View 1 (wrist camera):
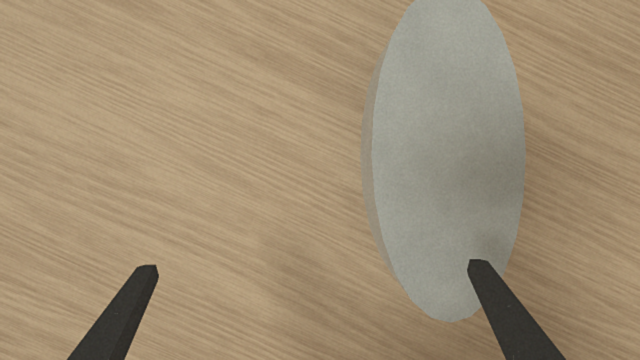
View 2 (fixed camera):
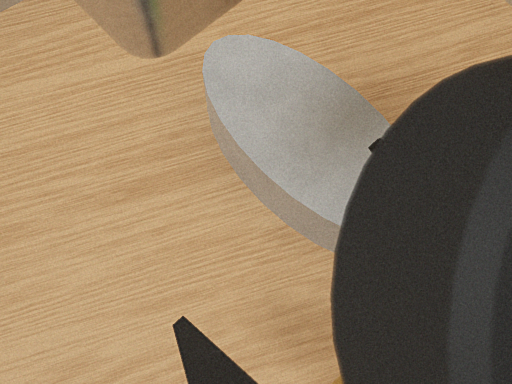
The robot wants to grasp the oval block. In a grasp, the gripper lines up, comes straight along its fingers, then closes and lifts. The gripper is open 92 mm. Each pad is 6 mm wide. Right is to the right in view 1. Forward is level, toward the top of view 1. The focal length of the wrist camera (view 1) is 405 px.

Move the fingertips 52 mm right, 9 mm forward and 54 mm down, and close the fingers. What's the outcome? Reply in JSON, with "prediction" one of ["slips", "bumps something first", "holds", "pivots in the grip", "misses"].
{"prediction": "holds"}

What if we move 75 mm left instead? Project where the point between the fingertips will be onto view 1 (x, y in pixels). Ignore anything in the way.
(59, 268)

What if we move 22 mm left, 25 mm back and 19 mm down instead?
(249, 327)

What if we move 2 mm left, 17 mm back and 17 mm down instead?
(306, 306)

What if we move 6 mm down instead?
(314, 263)

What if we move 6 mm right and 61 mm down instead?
(326, 234)

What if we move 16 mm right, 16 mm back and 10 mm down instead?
(363, 308)

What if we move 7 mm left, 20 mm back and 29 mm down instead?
(294, 303)
